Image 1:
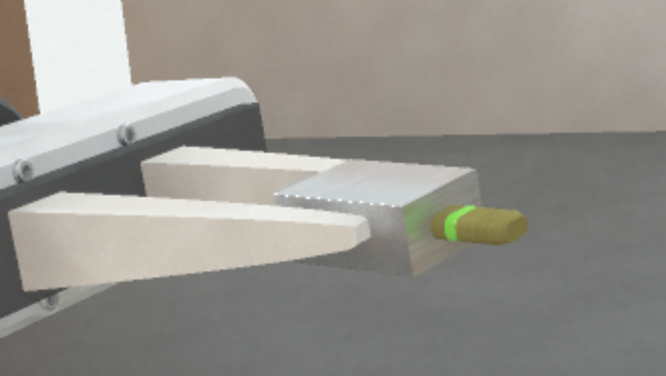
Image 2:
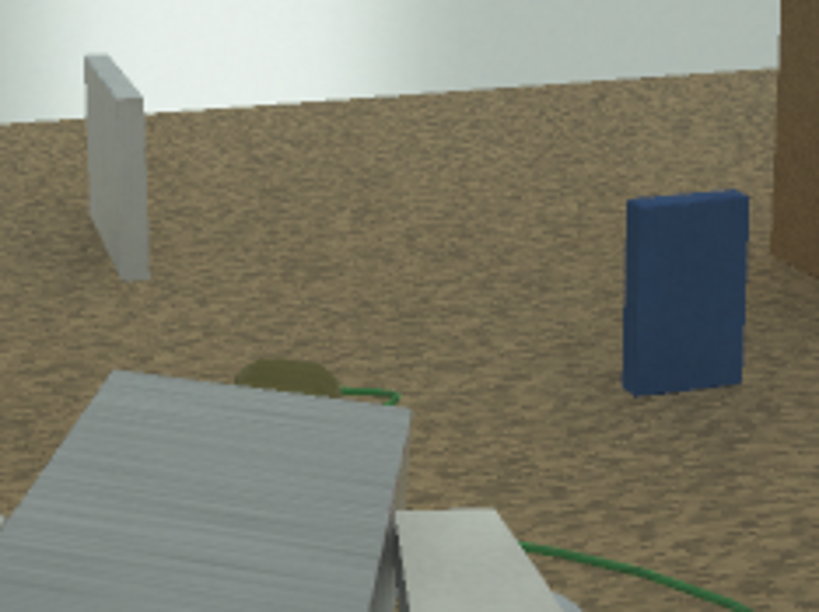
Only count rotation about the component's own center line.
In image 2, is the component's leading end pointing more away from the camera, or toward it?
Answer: Away
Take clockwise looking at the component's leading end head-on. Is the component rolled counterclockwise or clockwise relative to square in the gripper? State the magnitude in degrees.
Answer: Counterclockwise, 4 degrees
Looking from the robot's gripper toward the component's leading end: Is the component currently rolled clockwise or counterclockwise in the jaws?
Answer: Clockwise
